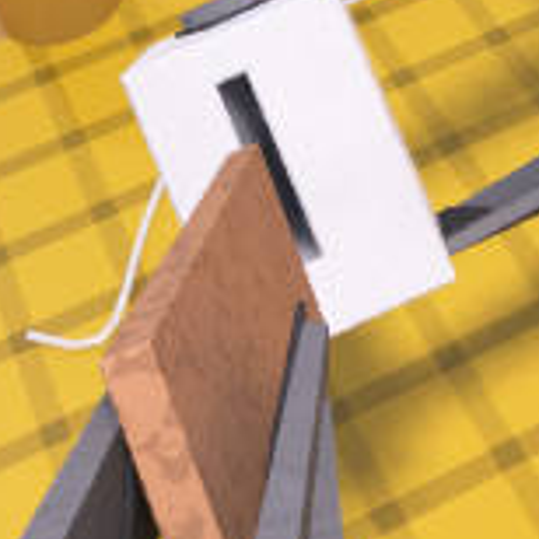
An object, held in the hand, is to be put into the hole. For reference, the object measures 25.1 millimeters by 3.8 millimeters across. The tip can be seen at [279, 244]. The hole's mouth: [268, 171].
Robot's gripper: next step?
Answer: Swing the object's tail end 2° to the right, pivoting on its tip. Shift the object 1.7 mm to the left and 7.2 mm toward the top of the picture. Then slide it straight in.
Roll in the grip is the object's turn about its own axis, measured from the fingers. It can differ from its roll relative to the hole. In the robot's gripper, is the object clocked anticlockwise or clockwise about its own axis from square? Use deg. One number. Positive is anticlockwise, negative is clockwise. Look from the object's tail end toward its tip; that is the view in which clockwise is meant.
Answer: 23
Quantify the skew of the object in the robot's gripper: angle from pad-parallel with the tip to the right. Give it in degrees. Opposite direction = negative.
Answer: -1
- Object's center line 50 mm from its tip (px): [245, 352]
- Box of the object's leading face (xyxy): [228, 141, 330, 348]
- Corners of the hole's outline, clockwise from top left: [215, 85], [245, 72], [322, 257], [292, 271]
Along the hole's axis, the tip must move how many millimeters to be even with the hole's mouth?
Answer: Unclear from nearly end-on: about 0 to 20 mm. A side view would settle it.
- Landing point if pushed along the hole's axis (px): [281, 228]
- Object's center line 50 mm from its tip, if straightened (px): [266, 356]
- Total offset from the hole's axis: 7.4 mm
